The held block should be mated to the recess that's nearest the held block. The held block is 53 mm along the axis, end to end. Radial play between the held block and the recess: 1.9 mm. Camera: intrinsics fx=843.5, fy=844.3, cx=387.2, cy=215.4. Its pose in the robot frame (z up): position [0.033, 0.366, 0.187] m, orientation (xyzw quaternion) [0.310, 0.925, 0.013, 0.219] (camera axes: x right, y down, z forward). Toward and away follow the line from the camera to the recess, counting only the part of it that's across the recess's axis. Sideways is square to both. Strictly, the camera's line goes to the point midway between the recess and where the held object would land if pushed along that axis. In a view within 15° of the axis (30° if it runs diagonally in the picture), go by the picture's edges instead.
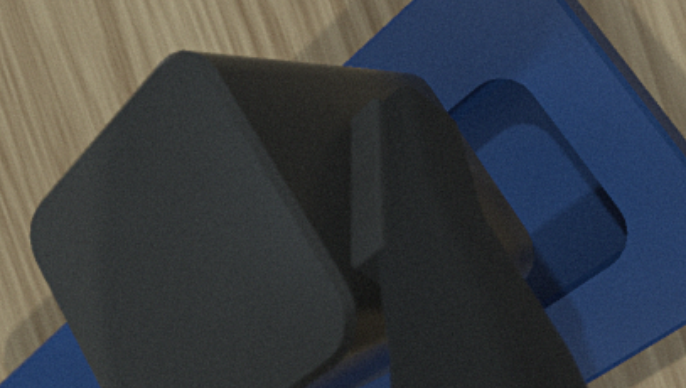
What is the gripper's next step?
Swing the held block's back end 6° toward the bottom of the picture and 5° toward the viewer, pivoting on its leading end. Move the held block 6.1 mm toward the bottom of the picture and 4.4 mm toward the viewer. Then slide it straight in.
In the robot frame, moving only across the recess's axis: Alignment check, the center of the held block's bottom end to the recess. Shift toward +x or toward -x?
-x
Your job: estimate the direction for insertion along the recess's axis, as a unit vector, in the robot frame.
[0.00, 0.00, -1.00]
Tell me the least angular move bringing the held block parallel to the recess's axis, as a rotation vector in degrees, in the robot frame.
[-7, -4, 0]
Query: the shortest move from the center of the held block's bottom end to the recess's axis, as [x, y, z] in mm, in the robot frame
[-3.2, 6.8, 0.0]
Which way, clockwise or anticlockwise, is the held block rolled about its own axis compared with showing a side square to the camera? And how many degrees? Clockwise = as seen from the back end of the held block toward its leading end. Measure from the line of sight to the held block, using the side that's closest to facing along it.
Anticlockwise, 24°
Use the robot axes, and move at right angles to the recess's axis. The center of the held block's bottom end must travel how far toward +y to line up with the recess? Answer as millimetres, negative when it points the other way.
+6.8
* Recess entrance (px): (488, 215)
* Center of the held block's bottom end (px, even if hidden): (392, 226)
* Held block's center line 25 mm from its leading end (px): (306, 244)
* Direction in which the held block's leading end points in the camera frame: [0.51, -0.10, 0.85]
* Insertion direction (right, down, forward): [0.40, -0.16, 0.90]
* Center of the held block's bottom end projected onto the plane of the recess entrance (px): (458, 197)
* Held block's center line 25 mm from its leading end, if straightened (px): (325, 256)
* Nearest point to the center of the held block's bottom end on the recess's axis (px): (429, 248)
